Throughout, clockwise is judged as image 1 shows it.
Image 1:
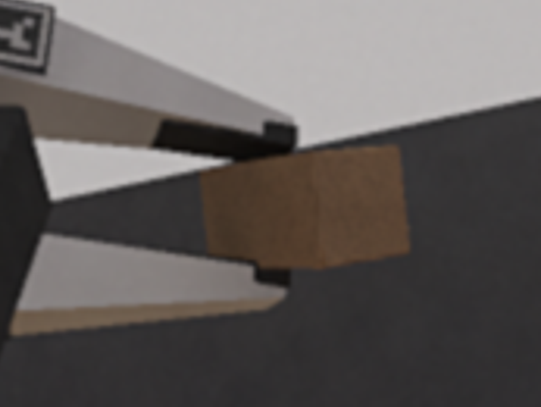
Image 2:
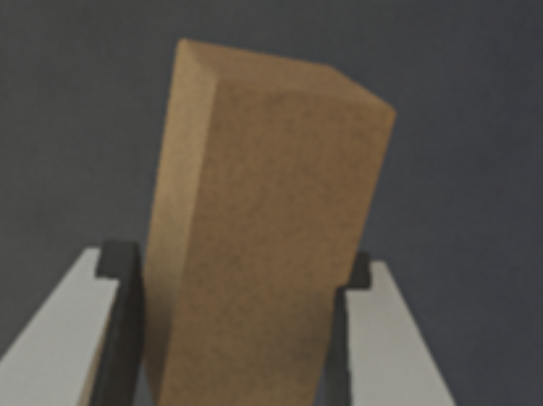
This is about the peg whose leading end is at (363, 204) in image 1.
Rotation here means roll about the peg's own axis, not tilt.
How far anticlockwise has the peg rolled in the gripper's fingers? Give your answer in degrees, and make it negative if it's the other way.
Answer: 18
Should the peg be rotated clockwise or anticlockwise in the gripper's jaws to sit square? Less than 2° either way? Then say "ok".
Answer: clockwise
